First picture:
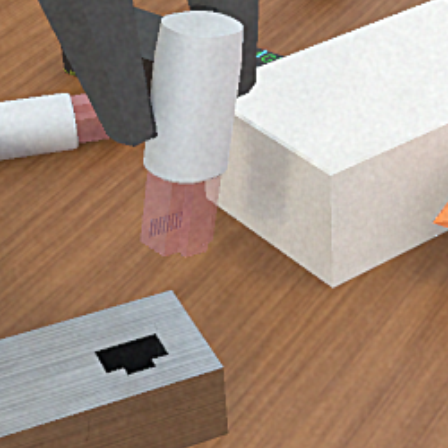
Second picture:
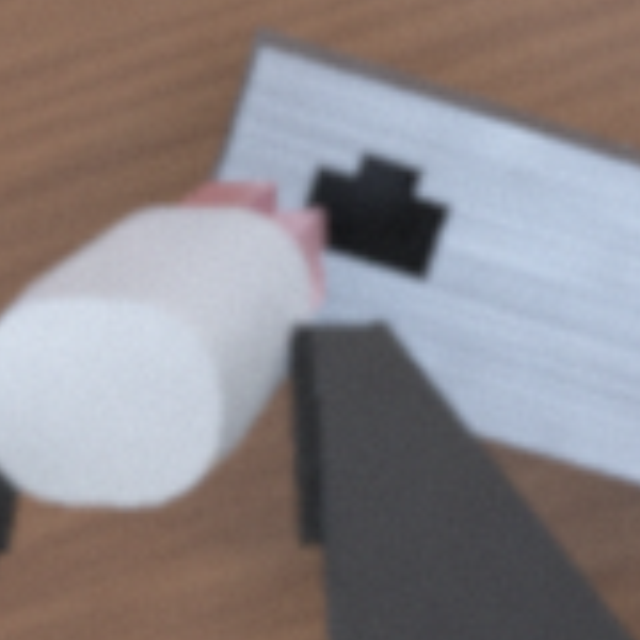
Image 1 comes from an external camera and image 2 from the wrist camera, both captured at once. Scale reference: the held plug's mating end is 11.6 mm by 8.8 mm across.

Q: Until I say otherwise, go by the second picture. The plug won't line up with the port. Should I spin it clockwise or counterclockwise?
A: Spin it 20° clockwise.

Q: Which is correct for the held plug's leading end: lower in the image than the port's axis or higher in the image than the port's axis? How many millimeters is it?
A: 2 mm higher

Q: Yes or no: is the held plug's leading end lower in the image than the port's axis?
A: No

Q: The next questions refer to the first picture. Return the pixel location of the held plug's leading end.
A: (176, 242)

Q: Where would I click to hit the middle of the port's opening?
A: (131, 353)

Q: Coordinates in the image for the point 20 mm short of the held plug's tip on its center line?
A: (188, 141)

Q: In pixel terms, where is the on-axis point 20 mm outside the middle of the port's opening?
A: (121, 265)

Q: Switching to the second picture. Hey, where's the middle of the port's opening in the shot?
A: (372, 223)

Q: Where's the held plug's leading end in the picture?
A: (247, 252)

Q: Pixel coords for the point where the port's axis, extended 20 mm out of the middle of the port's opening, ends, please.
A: (391, 279)

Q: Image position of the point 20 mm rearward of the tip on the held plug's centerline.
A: (186, 313)

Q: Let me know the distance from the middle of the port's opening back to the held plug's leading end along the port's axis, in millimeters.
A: 21

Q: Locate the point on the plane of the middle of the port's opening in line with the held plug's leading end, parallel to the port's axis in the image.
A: (244, 198)

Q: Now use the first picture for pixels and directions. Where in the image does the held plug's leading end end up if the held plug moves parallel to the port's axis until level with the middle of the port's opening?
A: (185, 332)

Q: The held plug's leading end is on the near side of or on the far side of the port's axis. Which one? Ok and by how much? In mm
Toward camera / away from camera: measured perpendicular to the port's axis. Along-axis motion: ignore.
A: 4 mm to the far side

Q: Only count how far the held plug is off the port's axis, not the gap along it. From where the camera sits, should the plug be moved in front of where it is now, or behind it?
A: in front
